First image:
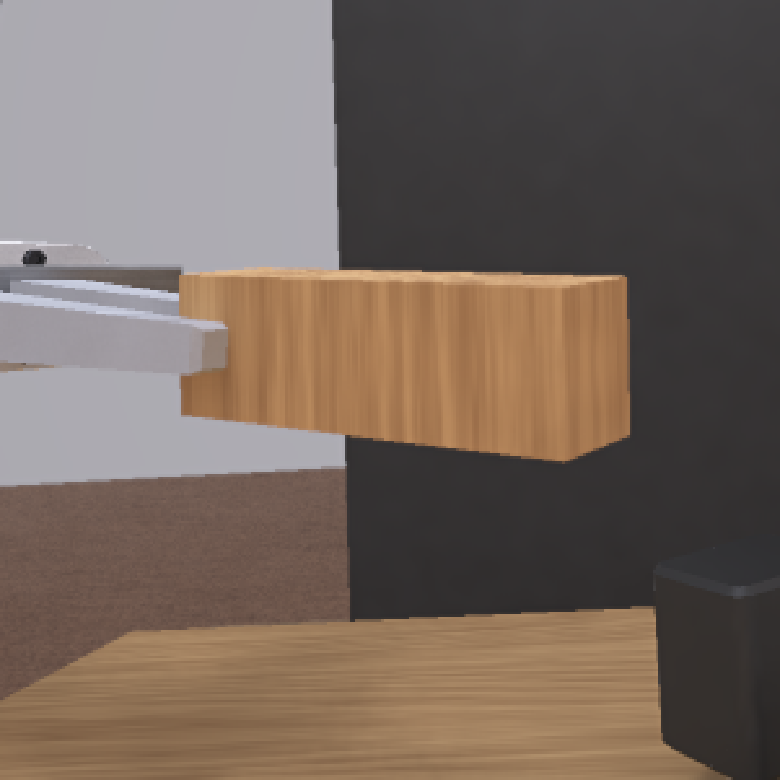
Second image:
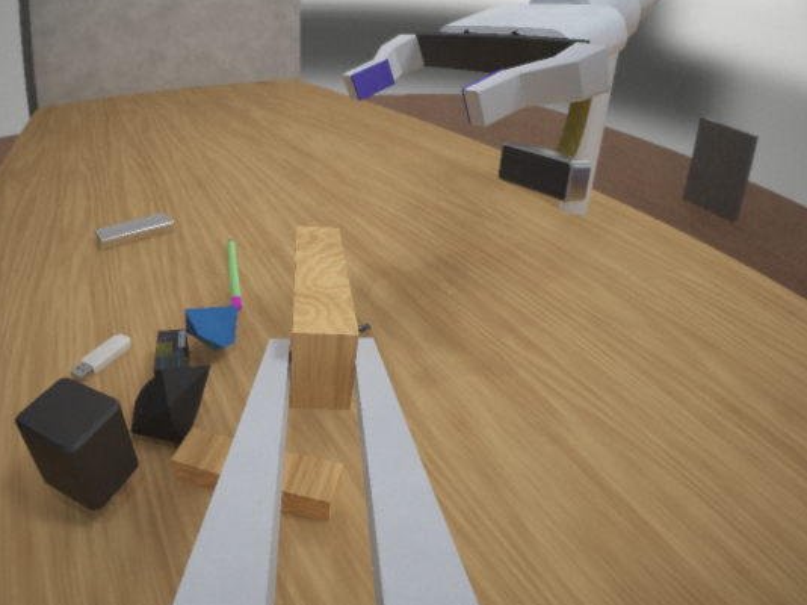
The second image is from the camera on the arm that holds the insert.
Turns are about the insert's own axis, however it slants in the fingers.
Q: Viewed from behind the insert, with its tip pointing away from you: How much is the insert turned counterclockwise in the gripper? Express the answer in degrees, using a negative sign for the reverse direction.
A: -4

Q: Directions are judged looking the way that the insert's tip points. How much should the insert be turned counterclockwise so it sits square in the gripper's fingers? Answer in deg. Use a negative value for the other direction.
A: +4

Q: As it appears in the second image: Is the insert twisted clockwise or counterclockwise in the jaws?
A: Clockwise

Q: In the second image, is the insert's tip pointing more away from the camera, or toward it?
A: Away
